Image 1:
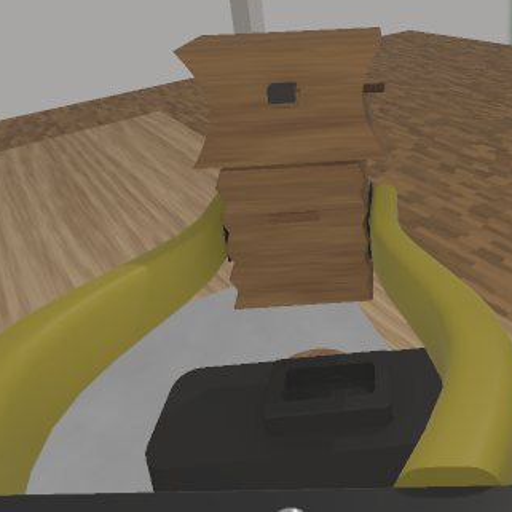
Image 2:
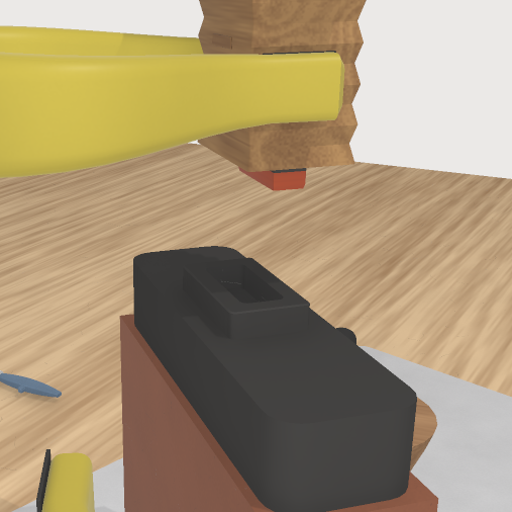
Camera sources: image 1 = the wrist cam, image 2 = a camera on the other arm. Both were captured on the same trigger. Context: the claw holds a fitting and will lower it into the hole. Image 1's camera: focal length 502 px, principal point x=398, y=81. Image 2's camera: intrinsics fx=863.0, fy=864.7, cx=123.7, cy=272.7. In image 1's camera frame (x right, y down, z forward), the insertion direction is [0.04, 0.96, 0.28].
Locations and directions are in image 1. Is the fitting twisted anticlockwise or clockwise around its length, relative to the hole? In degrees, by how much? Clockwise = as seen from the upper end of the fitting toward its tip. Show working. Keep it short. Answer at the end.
Across its tip, its midline runs from x=273, y=295 to x=349, y=290
Matched to the hole, that would run from x=273, y=296 to x=349, y=289
So it's rolled about 2° clockwise
Answer: 2° clockwise
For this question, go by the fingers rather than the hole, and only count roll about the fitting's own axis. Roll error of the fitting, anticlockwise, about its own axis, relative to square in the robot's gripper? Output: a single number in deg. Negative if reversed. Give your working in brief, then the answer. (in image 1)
Across its tip, its midline runs from x=273, y=295 to x=349, y=290
Square in the fingers, that would run from x=273, y=293 to x=349, y=291
So it's rolled about 3° anticlockwise
Answer: 3
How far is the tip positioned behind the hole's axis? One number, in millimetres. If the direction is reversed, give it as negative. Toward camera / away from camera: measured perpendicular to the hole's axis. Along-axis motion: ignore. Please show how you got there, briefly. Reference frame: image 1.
Image 1: tip at x=311, y=292, hole at x=329, y=380
Image 2: tip at x=269, y=179, hole at x=242, y=282
Let g be the gap along the axis, d the offset away from image 1's camera, and s the offset to the right in image 1
s ≈ -2.9 mm
In image 1 it looks 26.1 mm out along the axis: 0.69 g + 0.72 d + 0.01 s = 26.1
In image 2 it looks 6.7 mm across the axis (right is positive): 0.85 d + 0.52 s = 6.7
Solving: g = 27.8 mm, d = 9.7 mm
Answer: 9.7
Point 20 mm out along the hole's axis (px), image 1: x=324, y=331
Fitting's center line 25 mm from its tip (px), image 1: x=304, y=226
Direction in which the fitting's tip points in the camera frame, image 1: [0.04, 0.96, 0.28]
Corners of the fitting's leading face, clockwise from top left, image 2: x=239, y=170, x=267, y=168, x=303, y=188, x=273, y=190
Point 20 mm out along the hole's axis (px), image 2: x=244, y=213
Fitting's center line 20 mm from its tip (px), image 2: x=272, y=105
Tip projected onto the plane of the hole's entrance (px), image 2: x=266, y=274
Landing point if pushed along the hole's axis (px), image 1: x=318, y=359
